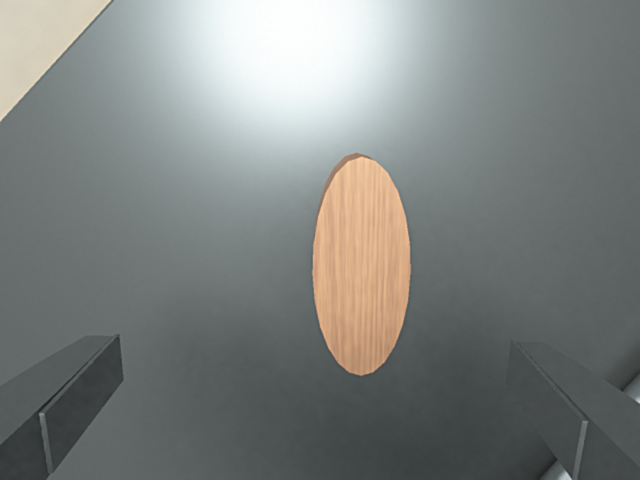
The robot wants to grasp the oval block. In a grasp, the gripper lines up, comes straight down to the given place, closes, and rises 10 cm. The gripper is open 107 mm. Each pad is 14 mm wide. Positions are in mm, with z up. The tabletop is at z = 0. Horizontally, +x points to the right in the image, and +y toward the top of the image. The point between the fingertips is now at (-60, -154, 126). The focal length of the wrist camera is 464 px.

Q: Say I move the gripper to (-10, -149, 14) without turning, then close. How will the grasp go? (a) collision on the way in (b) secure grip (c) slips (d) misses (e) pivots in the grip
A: b

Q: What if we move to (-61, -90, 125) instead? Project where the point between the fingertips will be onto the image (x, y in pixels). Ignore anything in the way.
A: (309, 120)

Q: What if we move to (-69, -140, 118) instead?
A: (282, 300)

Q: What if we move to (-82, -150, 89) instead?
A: (252, 297)
